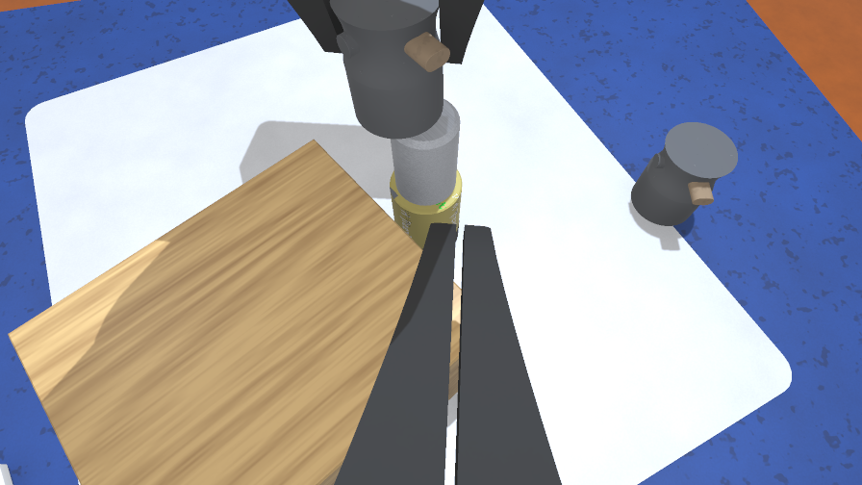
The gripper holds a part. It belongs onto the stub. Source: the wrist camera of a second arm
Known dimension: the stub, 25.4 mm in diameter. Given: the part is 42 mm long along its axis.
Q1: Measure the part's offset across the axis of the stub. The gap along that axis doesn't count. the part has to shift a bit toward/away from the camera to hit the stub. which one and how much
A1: toward, 4.3 mm

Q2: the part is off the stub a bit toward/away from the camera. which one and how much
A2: away, 4.3 mm

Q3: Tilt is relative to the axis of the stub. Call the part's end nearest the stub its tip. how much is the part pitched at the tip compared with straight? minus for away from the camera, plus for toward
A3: +2°

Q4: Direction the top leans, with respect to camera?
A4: Away from the camera.

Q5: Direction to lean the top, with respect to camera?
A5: Toward the camera.

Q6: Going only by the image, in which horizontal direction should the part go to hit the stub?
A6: Rightward

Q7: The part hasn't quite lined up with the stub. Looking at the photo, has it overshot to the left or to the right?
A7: It has overshot to the left.
